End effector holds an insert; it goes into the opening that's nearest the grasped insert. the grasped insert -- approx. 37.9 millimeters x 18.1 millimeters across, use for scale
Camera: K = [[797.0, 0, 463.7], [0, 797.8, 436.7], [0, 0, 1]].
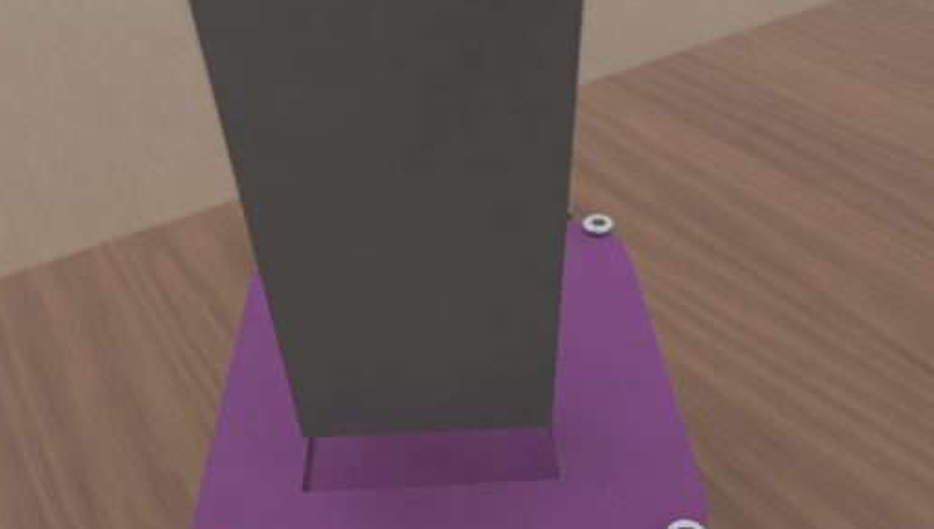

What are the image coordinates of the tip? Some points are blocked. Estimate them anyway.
x=427, y=396
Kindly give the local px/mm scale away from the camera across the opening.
4.3
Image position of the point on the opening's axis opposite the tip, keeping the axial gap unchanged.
x=426, y=395
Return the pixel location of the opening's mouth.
x=430, y=436
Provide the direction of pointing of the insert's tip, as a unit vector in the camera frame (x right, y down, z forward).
[0.03, 0.68, 0.73]
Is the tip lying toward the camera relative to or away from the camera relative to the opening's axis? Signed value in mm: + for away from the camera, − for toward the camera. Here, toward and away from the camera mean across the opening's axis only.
-0.3
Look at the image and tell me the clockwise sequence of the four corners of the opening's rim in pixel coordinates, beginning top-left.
x=313, y=397, x=545, y=385, x=560, y=479, x=301, y=492
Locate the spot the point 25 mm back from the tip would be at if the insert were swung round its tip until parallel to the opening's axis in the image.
x=415, y=265
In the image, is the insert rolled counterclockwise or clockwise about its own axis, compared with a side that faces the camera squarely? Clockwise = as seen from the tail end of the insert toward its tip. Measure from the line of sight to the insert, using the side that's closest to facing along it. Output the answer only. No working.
Clockwise
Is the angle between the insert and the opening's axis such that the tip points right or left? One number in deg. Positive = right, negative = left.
0
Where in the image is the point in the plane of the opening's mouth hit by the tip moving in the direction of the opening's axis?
x=431, y=437
